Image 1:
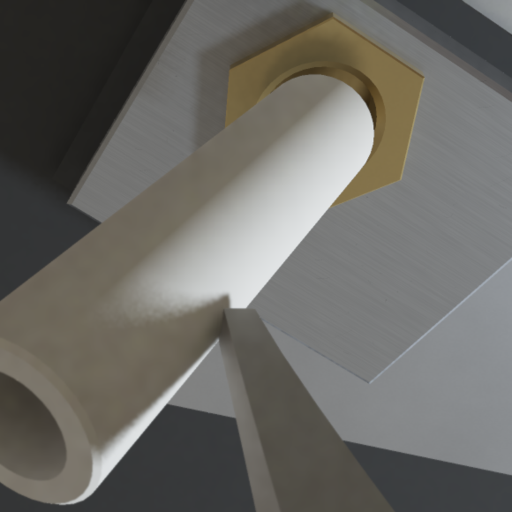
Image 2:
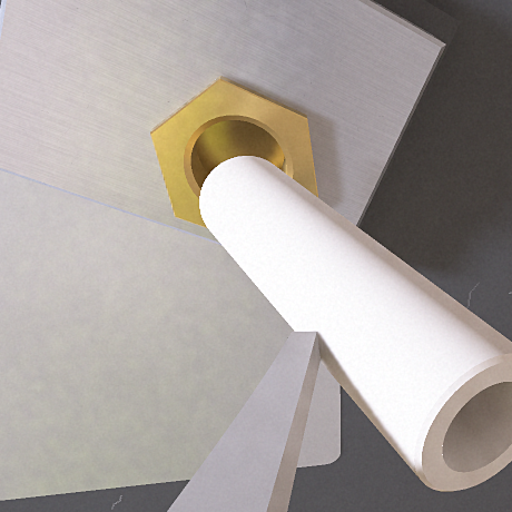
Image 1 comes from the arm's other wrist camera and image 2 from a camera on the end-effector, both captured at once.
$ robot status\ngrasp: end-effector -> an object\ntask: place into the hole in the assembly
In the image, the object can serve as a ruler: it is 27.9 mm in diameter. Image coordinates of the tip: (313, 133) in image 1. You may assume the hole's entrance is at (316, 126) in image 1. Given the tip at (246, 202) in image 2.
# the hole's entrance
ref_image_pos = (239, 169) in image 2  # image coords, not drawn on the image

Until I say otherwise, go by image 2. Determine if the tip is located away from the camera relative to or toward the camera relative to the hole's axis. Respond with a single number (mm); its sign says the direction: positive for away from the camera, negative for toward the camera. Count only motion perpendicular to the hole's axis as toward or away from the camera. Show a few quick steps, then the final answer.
Image 2: tip at (246, 202), hole at (239, 169)
Image 1: tip at (313, 133), hole at (316, 126)
Let g be the gap along the axis, d the offset away from image 2's camera, and s the offset to the right in image 2
s ≈ 2.8 mm
In image 2 it looks 9.3 mm out along the axis: 0.33 g + 0.94 d - 0.02 s = 9.3
In image 1 it looks 1.5 mm out along the axis: 0.36 g - 0.84 d - 0.41 s = 1.5
Solving: g = 16.8 mm, d = 4.1 mm
Final answer: 4.1

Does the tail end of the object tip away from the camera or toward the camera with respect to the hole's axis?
toward
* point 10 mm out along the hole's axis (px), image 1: (317, 141)
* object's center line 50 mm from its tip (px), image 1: (225, 218)
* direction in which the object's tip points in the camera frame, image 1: [0.55, -0.50, 0.67]
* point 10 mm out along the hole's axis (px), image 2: (238, 180)
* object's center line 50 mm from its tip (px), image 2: (316, 267)
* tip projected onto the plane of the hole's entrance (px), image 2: (247, 182)
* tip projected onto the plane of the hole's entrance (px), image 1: (312, 108)

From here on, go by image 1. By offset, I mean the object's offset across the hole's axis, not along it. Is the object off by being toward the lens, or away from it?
Toward the lens, 4.8 mm.

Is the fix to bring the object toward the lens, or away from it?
Away from the lens, 4.8 mm.

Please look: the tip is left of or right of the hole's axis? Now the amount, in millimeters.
left, 0.8 mm

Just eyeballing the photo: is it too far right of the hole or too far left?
It's too far left.
